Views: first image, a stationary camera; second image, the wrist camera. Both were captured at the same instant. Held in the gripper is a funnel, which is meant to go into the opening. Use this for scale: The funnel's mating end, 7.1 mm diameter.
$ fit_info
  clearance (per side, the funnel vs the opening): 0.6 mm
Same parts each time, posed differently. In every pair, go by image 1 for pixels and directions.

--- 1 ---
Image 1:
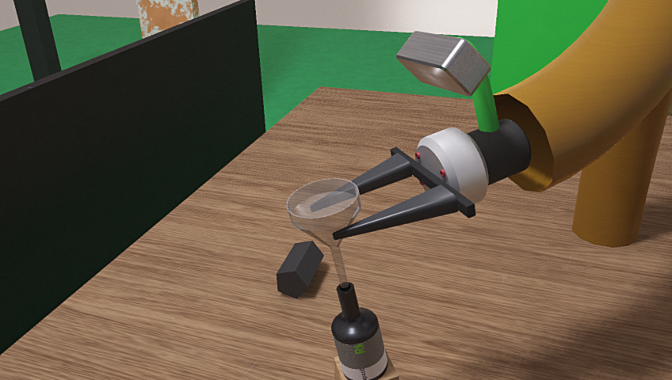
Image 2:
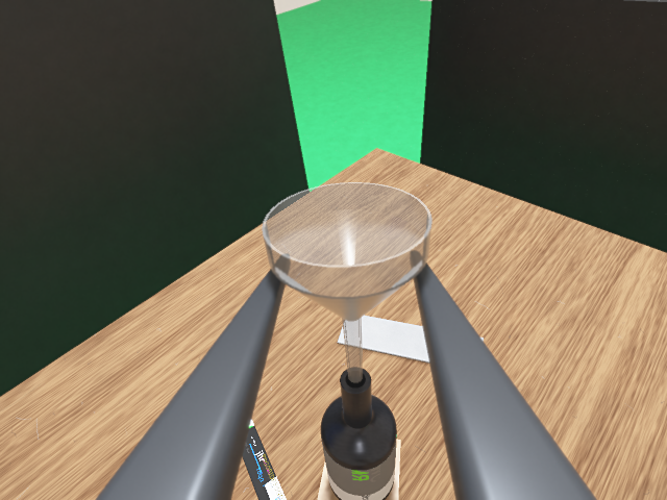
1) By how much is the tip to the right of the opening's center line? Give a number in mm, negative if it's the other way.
0
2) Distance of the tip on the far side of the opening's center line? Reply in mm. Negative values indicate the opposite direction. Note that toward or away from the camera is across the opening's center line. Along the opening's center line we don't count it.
0
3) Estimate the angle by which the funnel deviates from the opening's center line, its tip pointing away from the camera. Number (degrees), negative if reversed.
0.0
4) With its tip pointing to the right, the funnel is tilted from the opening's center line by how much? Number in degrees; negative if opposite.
0.0

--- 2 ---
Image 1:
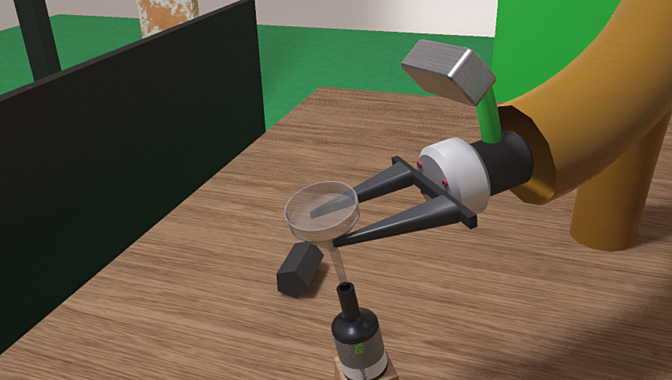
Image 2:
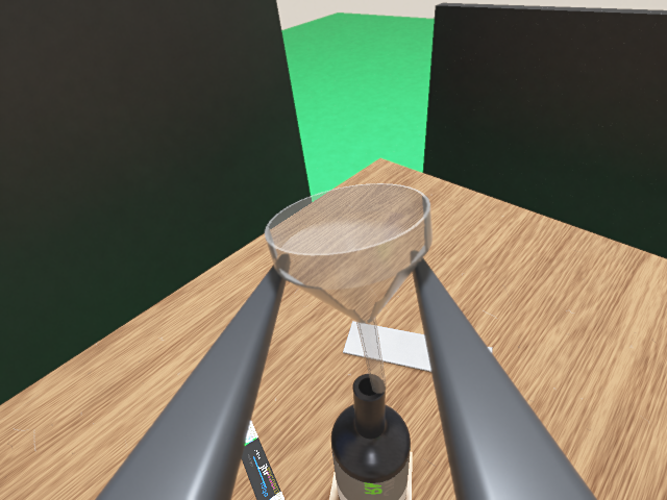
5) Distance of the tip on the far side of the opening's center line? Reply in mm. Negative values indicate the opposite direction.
4
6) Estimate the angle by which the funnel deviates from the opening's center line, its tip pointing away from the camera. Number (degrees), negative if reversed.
8.2
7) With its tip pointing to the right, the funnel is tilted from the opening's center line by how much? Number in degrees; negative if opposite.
1.8
